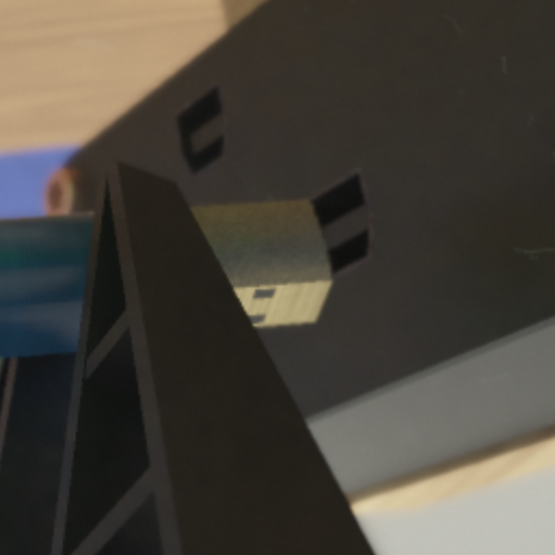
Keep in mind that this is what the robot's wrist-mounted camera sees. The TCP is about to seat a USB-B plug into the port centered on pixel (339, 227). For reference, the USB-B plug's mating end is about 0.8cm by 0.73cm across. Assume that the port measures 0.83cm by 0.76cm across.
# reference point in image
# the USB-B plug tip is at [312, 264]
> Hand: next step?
Tilt the USB-B plug's tail end 7° toward the top of the picture and 18° toward the viewer, pivoting on its tip. Twist it 18° clockwise, as seen from its tail end. Shift the USB-B plug 0.3 cm toward the top of the picture and 0.8 cm away from the viewer. Then guide it straight in.
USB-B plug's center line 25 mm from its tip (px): [15, 286]
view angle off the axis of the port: 50°
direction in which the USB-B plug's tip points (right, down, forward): [0.97, -0.03, 0.24]
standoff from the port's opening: 1.0 cm
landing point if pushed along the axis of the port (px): [401, 269]
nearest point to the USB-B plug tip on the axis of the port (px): [253, 220]
